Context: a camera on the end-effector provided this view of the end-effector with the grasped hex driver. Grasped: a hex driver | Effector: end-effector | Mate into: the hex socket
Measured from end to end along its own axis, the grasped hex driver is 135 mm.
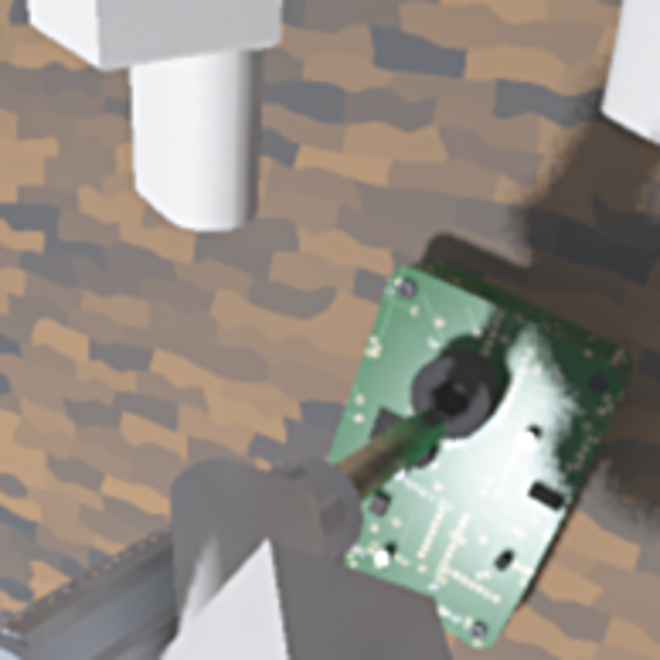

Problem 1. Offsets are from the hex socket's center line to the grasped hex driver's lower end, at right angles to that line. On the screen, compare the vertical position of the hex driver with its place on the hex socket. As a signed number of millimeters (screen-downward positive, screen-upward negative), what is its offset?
+3.7 mm

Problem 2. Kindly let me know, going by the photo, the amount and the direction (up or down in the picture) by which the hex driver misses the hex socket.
Down, 3.7 mm

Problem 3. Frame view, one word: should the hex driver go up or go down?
up

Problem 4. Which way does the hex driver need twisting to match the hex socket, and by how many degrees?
Counterclockwise, 19.6°

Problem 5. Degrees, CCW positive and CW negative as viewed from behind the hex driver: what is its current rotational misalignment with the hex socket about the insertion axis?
-19.6°
